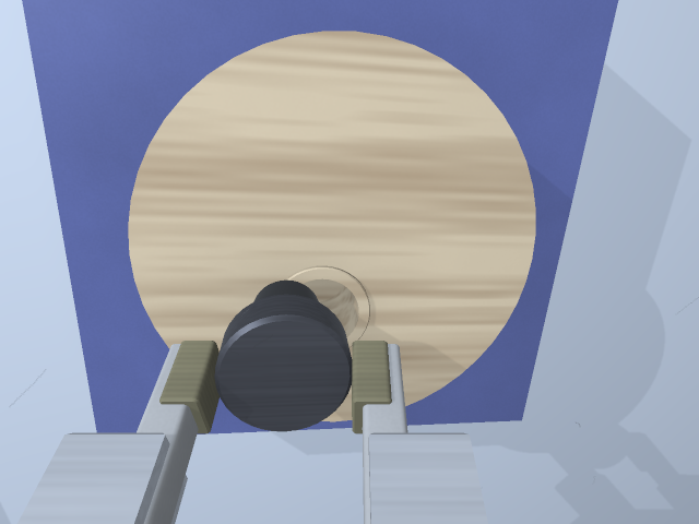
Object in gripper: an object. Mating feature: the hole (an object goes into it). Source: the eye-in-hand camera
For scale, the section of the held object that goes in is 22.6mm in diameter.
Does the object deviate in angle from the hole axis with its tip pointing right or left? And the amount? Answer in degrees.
0°
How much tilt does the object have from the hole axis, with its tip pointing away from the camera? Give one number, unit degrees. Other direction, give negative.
0
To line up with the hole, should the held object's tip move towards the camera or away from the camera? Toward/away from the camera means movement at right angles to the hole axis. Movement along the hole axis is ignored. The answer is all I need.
away
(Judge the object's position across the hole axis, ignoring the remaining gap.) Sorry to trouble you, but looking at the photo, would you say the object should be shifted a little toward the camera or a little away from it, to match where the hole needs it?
away
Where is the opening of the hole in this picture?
(321, 314)
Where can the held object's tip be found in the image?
(286, 311)
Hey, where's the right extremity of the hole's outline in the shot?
(359, 311)
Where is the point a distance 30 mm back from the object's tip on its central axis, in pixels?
(285, 366)
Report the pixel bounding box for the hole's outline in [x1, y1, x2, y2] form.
[282, 279, 358, 347]
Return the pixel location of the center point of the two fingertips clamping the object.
(287, 357)
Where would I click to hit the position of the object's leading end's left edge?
(252, 313)
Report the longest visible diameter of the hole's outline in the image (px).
77 px
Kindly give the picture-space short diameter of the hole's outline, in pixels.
68 px
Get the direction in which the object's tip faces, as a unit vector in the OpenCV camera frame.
[-0.14, -0.35, 0.93]
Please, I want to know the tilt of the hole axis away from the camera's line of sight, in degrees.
27°
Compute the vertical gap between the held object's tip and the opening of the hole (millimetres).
0.2 mm
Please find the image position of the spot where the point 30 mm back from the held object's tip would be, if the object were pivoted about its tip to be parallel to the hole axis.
(285, 366)
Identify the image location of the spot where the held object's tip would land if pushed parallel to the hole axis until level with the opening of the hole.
(286, 310)
